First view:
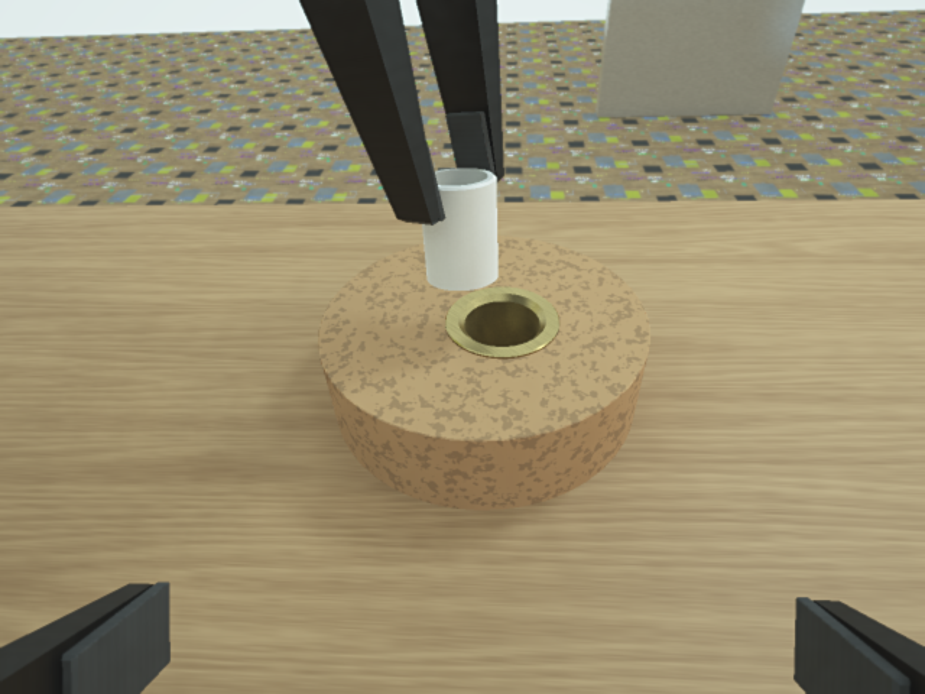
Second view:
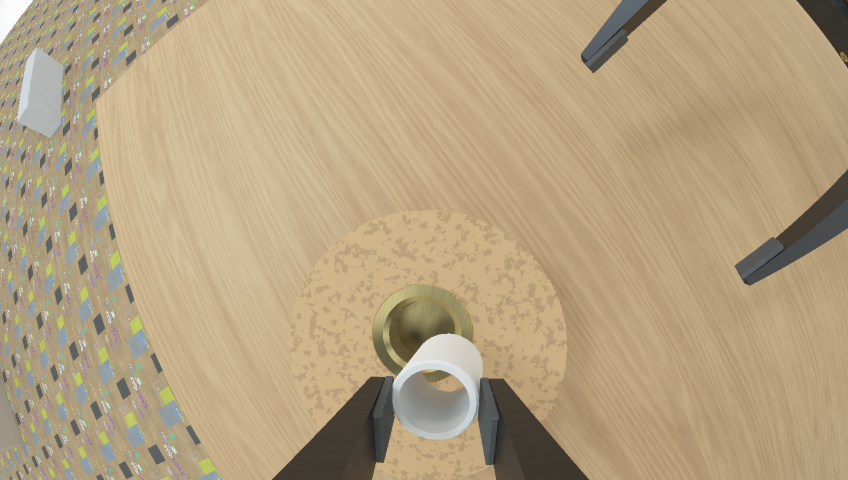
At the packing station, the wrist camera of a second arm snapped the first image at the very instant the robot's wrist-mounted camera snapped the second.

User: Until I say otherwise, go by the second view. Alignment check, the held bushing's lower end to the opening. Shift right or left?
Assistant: Left

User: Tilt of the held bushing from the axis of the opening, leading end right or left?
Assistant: Right

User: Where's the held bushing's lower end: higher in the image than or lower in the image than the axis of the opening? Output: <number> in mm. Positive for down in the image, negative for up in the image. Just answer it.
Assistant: +8.2

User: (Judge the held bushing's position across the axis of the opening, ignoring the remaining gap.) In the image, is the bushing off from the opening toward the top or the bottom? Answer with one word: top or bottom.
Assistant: bottom

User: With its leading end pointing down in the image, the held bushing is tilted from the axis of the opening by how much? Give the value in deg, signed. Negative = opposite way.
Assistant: -6

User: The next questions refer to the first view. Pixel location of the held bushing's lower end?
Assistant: (462, 275)

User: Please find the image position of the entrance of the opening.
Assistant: (502, 318)

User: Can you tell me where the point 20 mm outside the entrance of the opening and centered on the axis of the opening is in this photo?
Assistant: (502, 266)

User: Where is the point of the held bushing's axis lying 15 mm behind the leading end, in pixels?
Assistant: (459, 228)

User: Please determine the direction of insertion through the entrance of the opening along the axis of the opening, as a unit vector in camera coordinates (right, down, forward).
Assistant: [0.04, 0.76, 0.65]

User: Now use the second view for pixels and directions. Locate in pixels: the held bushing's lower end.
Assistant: (448, 366)

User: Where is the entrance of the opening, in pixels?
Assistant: (422, 334)

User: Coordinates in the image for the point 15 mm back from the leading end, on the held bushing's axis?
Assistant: (441, 382)

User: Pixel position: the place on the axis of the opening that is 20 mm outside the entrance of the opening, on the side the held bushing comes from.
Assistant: (417, 341)

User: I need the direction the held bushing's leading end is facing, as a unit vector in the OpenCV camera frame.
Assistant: [0.17, 0.06, 0.98]

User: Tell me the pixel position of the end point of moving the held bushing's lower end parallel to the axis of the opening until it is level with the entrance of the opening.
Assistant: (448, 356)

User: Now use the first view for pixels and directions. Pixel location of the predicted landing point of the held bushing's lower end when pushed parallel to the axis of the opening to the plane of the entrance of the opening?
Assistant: (464, 325)

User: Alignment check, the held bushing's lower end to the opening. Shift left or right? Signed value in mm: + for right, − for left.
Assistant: +12.3
